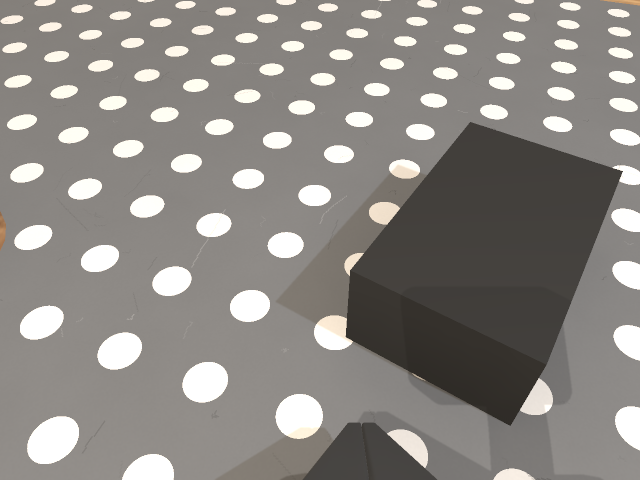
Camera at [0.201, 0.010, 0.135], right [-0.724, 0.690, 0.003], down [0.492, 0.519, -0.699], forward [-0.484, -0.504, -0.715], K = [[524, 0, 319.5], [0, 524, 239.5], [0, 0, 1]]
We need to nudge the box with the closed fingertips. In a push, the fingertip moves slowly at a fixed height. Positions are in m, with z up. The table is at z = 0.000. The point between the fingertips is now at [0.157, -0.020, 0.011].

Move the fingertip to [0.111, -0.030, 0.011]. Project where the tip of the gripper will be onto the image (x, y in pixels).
[447, 315]

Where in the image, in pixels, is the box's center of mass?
[487, 252]

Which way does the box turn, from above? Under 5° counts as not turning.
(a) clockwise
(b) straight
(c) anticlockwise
b
